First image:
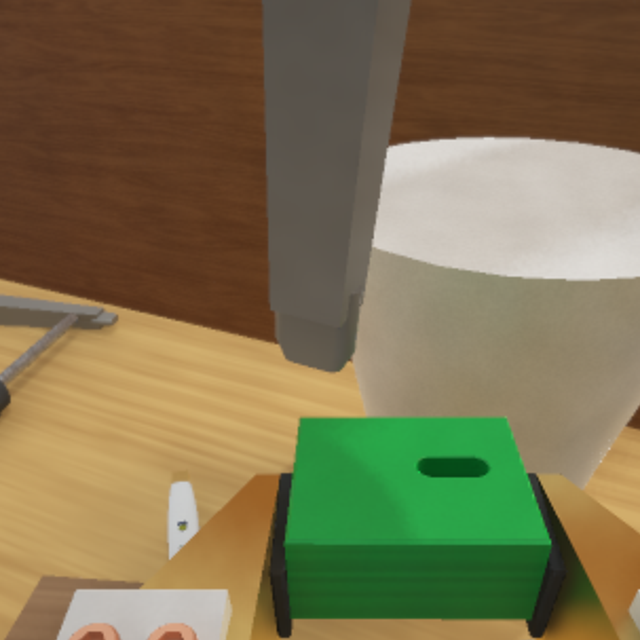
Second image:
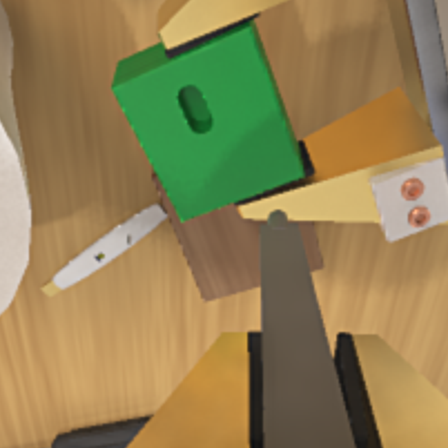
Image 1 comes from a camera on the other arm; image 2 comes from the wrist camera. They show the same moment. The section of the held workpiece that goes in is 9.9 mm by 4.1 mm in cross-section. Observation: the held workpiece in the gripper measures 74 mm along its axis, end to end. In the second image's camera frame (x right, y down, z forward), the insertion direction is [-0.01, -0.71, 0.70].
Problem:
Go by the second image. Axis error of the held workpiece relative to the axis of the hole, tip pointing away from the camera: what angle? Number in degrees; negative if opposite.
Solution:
6
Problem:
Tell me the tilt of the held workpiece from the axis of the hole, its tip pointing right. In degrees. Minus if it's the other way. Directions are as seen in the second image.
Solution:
1
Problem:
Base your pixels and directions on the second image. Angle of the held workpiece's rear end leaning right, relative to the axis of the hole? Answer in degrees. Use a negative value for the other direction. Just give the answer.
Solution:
-1
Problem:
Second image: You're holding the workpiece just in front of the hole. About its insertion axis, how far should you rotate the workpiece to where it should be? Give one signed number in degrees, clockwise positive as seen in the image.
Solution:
-20°
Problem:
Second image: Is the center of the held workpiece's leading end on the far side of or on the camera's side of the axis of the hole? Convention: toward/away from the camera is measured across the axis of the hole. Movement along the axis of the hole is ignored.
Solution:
Far side
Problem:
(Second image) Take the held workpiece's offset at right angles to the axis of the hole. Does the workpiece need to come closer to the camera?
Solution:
Yes.
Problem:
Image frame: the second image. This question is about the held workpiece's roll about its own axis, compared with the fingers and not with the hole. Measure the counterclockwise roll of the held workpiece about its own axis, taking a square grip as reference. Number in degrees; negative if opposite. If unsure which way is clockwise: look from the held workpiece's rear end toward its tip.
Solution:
2
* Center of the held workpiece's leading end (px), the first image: (313, 361)
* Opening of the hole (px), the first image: (452, 466)
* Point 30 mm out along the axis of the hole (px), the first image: (477, 272)
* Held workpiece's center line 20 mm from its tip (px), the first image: (326, 182)
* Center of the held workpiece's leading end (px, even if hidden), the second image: (276, 226)
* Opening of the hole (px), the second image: (195, 110)
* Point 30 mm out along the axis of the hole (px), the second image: (193, 179)
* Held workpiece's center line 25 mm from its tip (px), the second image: (284, 288)
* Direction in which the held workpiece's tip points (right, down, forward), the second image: [0.01, -0.64, 0.77]
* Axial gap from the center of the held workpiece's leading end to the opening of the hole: 22.9 mm
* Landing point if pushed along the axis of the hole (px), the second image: (270, 172)
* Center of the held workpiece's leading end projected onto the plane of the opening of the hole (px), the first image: (319, 507)
